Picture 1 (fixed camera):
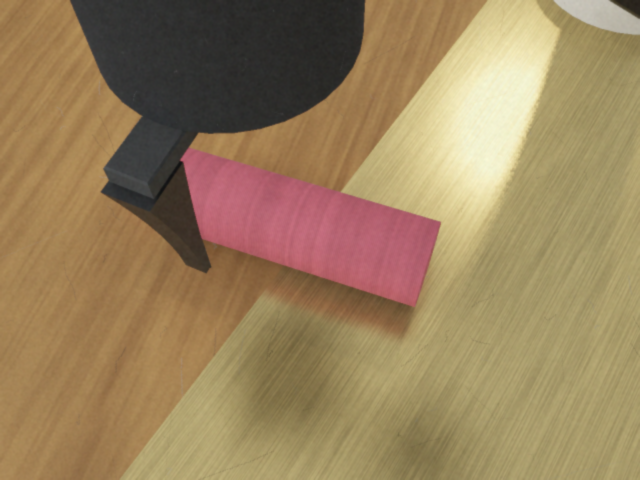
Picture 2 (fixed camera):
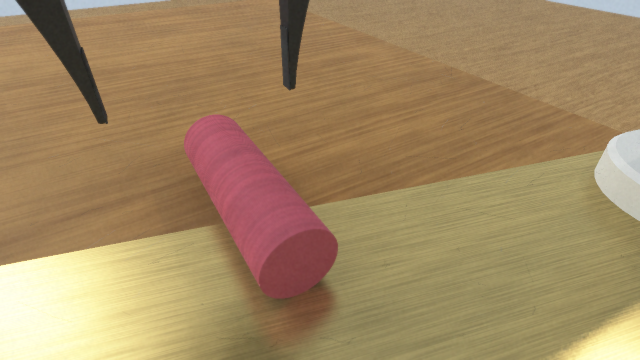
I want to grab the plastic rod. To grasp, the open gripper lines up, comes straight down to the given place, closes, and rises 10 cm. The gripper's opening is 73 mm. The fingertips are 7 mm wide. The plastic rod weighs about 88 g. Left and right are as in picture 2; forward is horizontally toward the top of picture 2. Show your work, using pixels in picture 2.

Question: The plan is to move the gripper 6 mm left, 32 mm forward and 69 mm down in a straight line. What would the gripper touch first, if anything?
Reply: Path of the gripper's tip: (204, 102) to (227, 188)
Height above the table: 62 mm to -7 mm
After 69 mm, a finger hits the table at (159, 203).
Answer: The table
